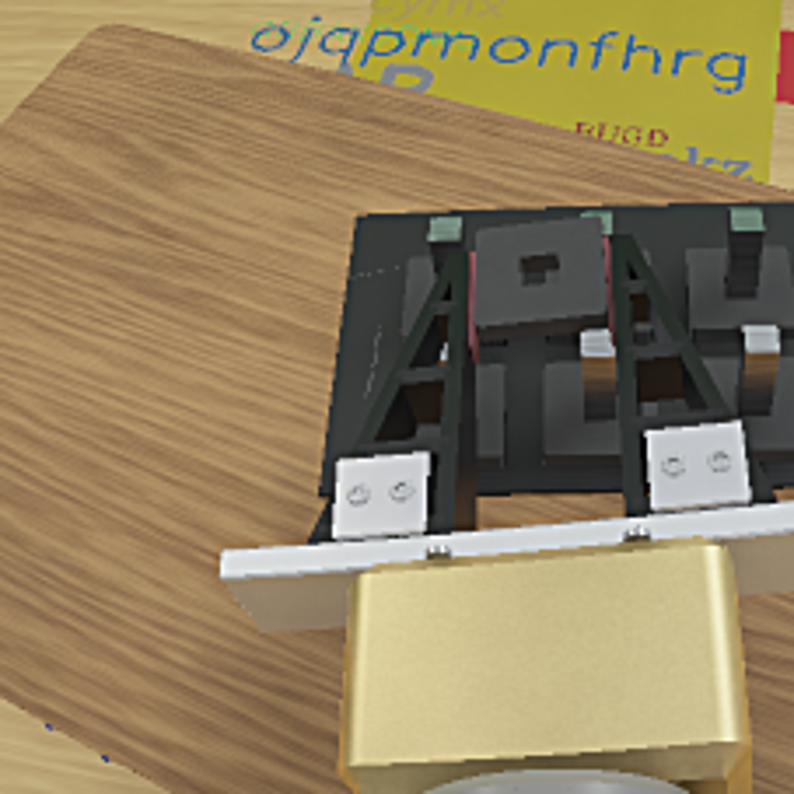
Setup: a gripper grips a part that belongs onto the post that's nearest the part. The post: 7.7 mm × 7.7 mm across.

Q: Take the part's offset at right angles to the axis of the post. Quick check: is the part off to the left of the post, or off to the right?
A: It's off to the left.

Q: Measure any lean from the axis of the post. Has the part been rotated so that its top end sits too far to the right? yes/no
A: no
